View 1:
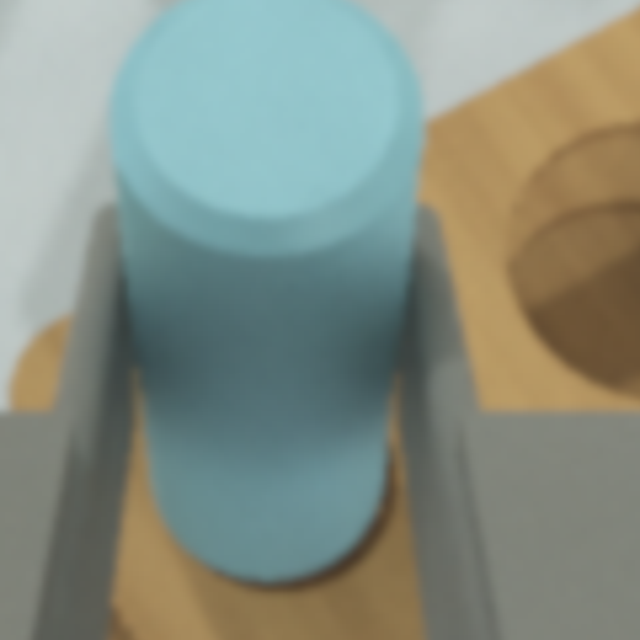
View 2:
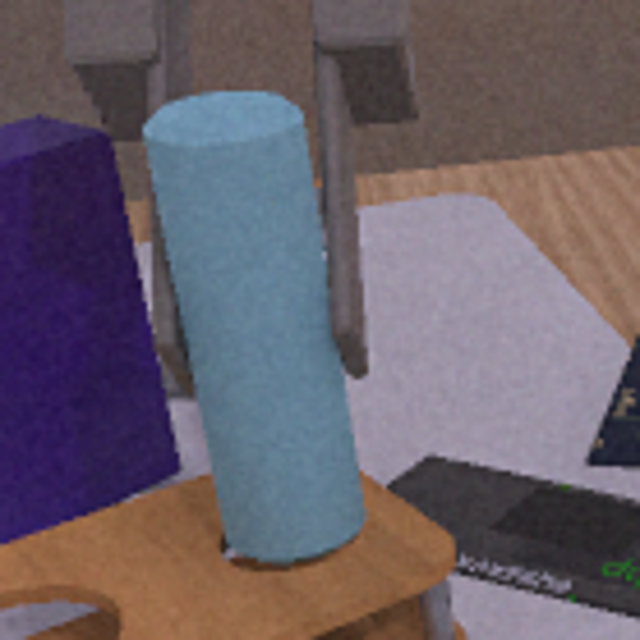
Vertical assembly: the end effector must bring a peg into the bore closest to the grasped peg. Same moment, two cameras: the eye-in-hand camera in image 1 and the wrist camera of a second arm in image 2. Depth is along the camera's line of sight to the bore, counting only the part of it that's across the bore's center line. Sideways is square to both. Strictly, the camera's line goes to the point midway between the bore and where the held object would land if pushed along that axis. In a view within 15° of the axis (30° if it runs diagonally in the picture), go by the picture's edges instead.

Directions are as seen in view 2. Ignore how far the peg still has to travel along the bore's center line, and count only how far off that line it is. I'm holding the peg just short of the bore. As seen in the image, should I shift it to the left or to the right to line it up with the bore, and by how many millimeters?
To the left, 1 mm
